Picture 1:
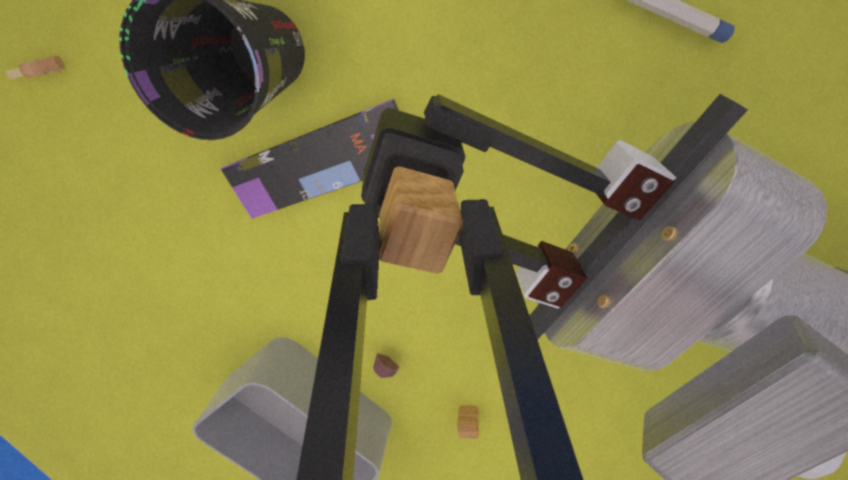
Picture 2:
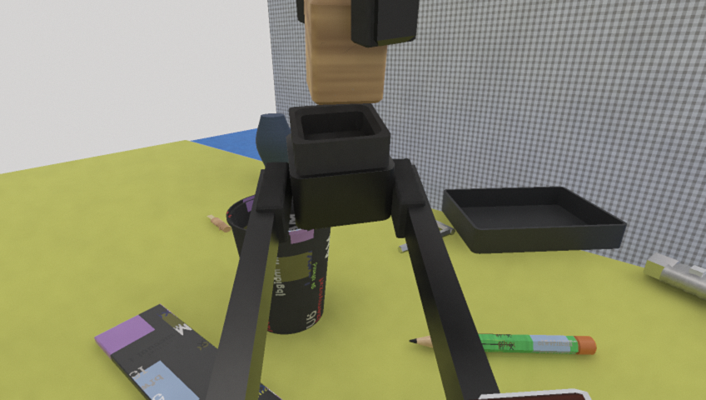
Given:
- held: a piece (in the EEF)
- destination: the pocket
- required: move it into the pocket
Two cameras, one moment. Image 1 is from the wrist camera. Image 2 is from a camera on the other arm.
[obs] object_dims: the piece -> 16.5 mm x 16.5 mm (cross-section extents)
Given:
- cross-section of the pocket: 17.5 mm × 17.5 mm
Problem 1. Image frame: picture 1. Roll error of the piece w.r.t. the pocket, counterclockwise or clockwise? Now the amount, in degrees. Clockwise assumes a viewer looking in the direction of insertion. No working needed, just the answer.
0°

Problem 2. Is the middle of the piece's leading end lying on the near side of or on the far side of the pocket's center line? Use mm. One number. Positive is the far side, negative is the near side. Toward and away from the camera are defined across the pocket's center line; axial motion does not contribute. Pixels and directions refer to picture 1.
-1.7

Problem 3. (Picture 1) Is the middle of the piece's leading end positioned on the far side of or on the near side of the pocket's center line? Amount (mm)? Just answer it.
1.7 mm to the near side

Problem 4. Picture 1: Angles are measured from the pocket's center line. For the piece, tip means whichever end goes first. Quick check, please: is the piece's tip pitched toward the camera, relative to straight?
No

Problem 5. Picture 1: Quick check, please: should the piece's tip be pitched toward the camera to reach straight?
Yes

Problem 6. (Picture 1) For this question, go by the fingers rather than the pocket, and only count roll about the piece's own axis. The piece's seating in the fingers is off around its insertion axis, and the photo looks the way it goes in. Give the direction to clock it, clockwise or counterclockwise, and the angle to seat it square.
counterclockwise, 19°

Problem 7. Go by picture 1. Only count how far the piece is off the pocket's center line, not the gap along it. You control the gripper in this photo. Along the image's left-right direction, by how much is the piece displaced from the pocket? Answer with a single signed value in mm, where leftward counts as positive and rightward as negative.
-0.7 mm

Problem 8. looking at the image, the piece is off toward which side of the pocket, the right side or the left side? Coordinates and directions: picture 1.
the right side
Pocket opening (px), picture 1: (412, 191)
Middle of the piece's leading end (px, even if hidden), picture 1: (415, 198)
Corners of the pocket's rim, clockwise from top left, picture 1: (392, 156), (452, 173), (431, 223), (375, 208)
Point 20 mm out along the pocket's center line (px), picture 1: (415, 231)
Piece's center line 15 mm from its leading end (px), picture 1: (418, 228)
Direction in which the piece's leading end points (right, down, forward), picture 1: [-0.06, -0.56, 0.83]
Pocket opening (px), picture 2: (336, 120)
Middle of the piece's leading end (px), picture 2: (342, 93)
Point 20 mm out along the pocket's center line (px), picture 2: (333, 36)
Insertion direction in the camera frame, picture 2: [0.00, 0.82, 0.58]
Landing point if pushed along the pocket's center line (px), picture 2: (343, 120)
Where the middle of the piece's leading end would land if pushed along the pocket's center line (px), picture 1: (414, 186)
